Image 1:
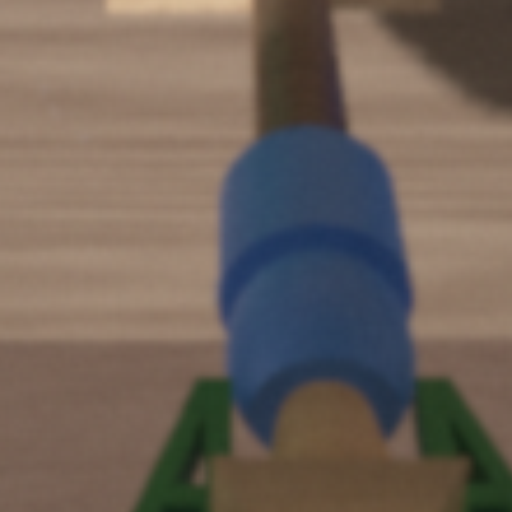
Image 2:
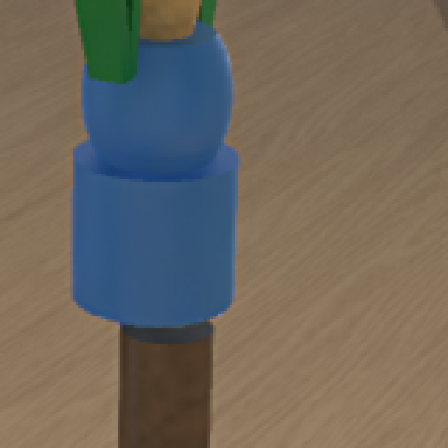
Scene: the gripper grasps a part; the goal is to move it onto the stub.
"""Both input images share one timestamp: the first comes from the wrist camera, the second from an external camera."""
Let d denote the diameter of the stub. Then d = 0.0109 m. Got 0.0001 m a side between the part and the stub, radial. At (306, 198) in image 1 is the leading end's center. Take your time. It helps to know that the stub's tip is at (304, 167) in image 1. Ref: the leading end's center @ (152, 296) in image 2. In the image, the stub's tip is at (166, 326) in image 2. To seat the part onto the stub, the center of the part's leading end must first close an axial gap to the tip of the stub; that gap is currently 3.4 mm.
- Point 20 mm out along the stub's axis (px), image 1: (314, 283)
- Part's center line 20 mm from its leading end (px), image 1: (317, 322)
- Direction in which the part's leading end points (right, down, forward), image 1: [0.00, -0.51, 0.86]
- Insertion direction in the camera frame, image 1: [0.00, -0.51, 0.86]
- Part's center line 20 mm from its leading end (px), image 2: (156, 132)
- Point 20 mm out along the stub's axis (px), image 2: (171, 163)
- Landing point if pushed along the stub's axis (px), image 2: (151, 323)
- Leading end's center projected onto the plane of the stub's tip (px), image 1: (305, 181)
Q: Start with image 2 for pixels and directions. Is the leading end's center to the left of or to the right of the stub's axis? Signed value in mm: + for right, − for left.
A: -1.8
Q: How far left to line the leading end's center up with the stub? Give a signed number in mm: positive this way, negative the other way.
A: -1.8
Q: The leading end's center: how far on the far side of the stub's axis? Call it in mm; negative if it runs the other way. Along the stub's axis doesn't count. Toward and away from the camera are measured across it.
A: 0.7
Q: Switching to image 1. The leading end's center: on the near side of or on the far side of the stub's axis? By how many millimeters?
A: 1.9 mm to the far side
